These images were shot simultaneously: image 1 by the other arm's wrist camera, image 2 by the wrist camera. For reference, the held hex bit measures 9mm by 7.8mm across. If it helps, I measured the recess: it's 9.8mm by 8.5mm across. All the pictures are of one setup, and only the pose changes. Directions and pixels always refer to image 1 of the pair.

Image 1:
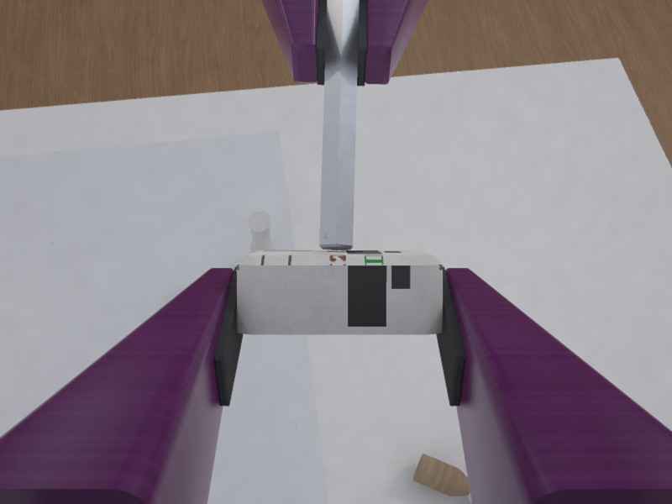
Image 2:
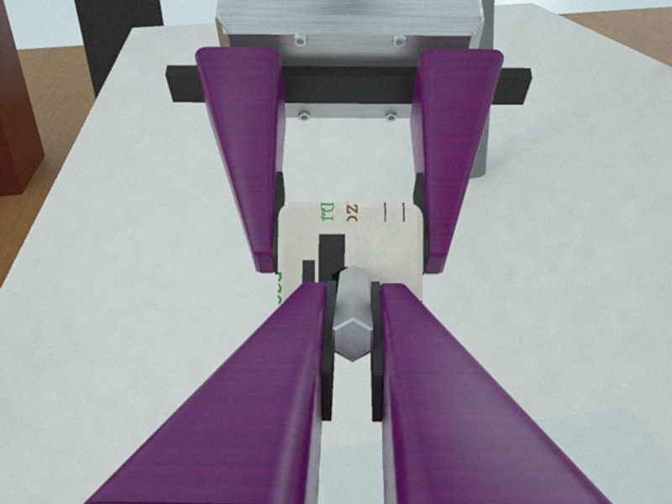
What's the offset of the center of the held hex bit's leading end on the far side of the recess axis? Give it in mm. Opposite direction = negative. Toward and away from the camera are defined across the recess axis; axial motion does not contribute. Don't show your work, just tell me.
-1
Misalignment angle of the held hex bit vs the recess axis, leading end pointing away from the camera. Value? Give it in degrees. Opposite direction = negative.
-9
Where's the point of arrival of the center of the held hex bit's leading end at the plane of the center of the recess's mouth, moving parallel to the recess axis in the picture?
(336, 251)
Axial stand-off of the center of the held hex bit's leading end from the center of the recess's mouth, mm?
1 mm

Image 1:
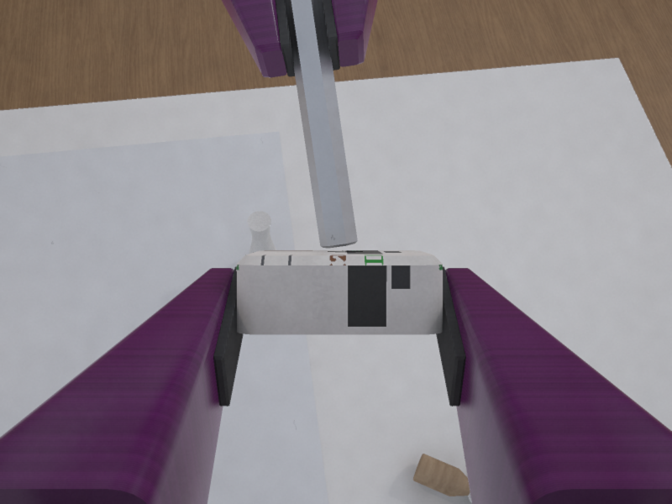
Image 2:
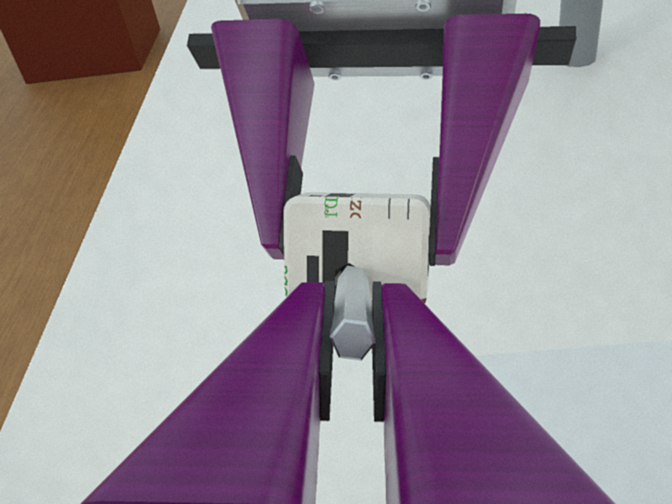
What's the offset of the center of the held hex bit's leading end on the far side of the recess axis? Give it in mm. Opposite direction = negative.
0
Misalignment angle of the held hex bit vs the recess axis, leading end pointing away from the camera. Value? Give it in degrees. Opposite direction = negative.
3
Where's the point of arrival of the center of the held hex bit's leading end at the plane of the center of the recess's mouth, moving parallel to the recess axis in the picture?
(339, 251)
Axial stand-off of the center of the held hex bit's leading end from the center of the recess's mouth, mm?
1 mm

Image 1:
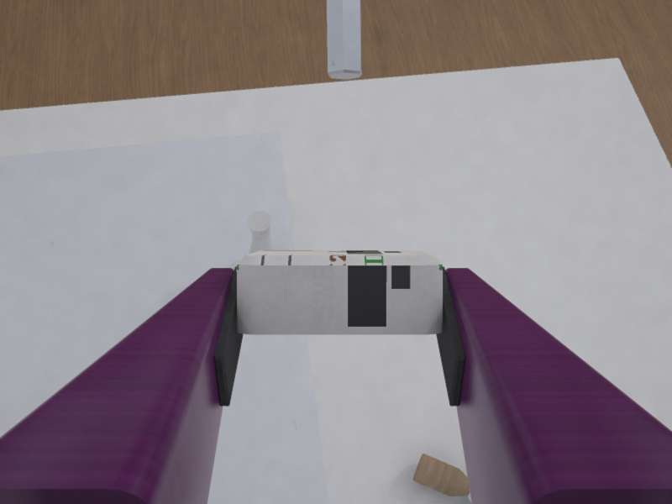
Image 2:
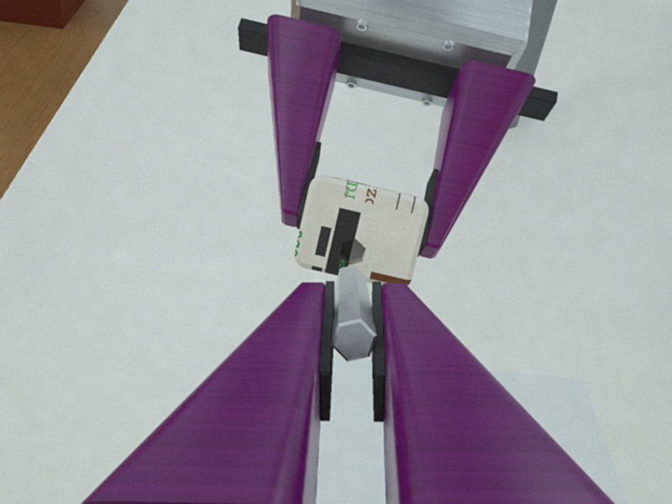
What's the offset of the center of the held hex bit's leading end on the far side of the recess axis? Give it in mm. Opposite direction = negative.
3
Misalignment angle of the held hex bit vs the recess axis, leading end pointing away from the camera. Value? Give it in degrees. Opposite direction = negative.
0
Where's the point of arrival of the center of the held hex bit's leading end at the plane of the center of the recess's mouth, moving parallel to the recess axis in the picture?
(344, 251)
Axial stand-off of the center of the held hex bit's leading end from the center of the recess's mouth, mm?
42 mm

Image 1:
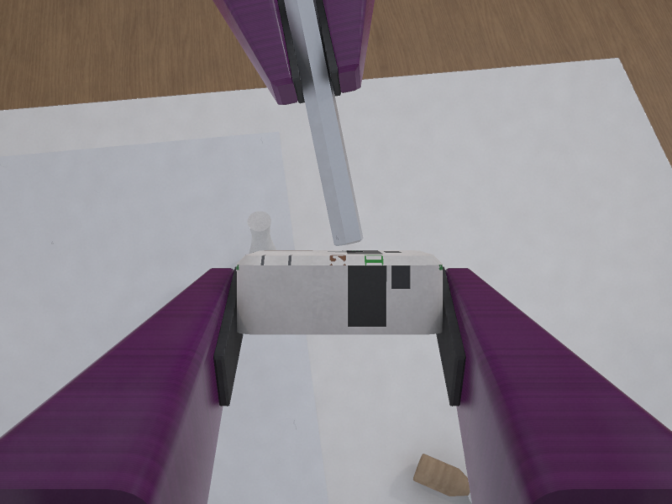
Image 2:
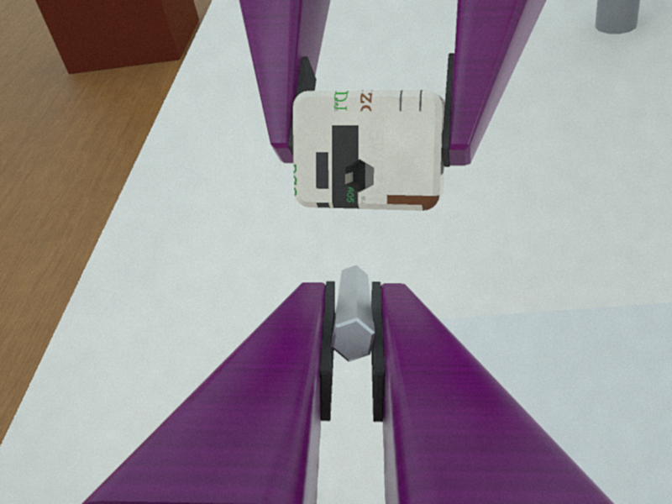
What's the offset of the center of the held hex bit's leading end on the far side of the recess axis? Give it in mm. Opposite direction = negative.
30
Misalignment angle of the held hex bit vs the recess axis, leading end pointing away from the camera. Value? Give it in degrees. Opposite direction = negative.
3
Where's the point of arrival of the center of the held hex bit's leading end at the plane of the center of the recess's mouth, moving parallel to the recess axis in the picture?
(349, 247)
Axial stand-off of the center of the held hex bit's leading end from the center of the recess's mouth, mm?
1 mm

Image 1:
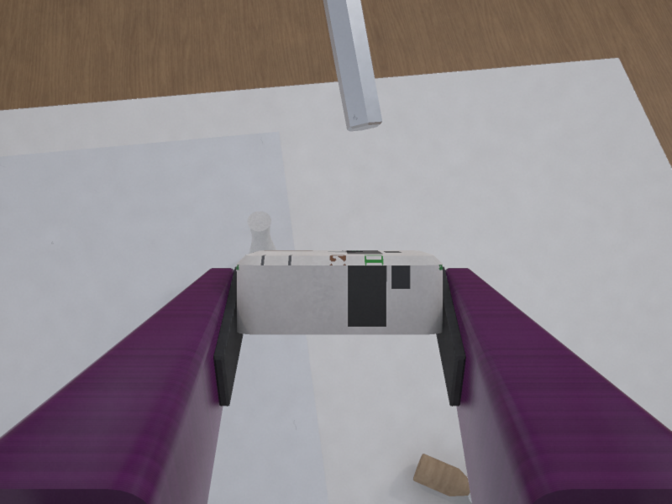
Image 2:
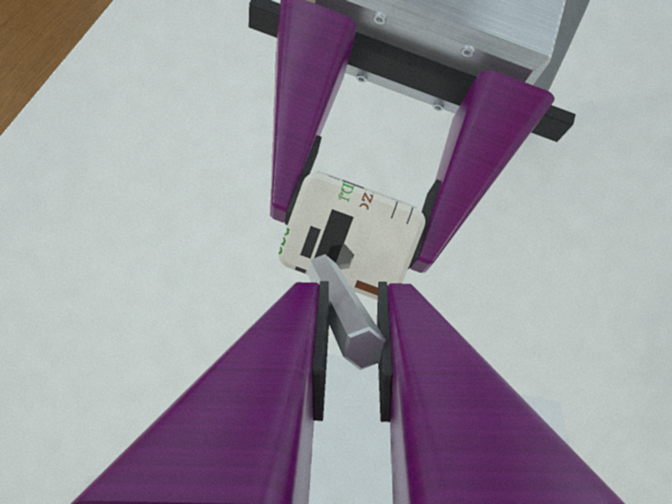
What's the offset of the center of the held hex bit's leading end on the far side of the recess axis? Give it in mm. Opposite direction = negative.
1
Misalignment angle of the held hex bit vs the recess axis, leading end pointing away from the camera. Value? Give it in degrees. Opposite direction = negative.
1
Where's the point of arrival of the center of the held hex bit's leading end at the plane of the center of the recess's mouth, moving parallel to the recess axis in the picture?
(364, 251)
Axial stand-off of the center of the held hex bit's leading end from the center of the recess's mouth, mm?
29 mm
